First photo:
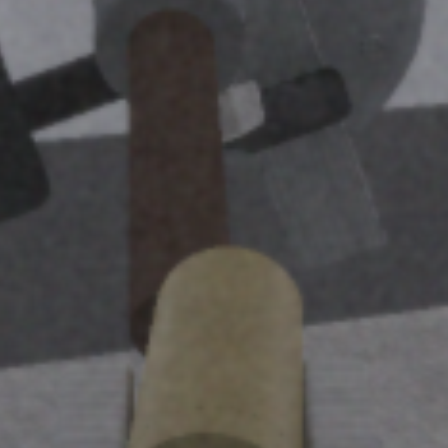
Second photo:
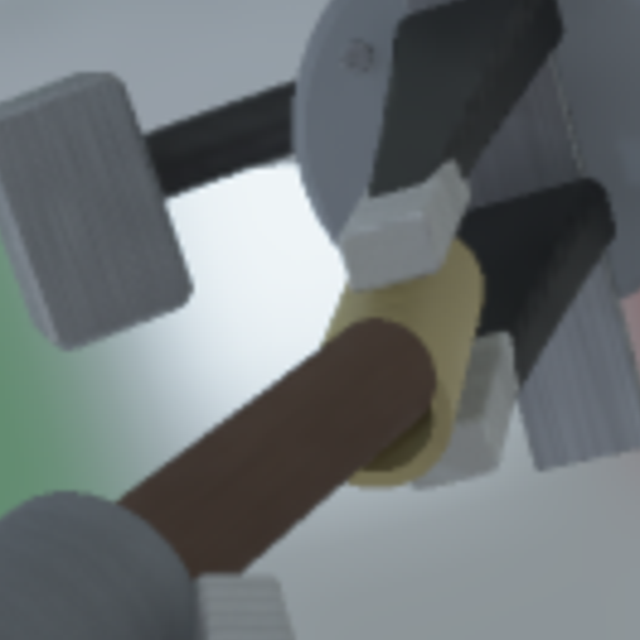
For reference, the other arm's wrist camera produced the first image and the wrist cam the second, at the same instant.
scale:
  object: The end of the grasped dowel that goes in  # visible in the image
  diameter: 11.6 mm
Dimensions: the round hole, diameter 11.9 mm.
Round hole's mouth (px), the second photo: [374, 418]
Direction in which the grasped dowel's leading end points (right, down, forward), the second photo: [0.55, -0.40, 0.73]
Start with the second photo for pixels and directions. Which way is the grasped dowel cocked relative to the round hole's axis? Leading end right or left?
Right
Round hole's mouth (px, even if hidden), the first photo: [229, 315]
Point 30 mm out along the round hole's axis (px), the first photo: [239, 214]
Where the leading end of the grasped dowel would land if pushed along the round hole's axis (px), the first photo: [181, 335]
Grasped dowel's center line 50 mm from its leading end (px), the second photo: [138, 570]
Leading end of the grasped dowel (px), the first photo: [182, 328]
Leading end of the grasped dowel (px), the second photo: [381, 373]
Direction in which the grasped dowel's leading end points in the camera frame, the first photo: [0.03, 0.67, -0.75]
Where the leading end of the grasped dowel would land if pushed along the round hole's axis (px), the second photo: [383, 367]
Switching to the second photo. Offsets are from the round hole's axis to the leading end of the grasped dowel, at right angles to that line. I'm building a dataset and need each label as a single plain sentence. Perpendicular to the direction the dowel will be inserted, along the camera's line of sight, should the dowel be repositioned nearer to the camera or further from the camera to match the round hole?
It should be repositioned further from the camera.
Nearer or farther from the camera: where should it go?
farther
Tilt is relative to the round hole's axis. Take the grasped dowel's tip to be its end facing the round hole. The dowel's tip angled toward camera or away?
toward
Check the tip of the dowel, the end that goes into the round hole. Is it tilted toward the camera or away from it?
Toward the camera
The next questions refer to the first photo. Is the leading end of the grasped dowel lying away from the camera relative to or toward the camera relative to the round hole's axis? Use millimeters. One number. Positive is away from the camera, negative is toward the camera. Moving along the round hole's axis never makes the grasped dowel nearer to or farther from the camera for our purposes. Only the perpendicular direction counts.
+3
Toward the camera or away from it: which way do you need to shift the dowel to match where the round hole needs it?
Toward
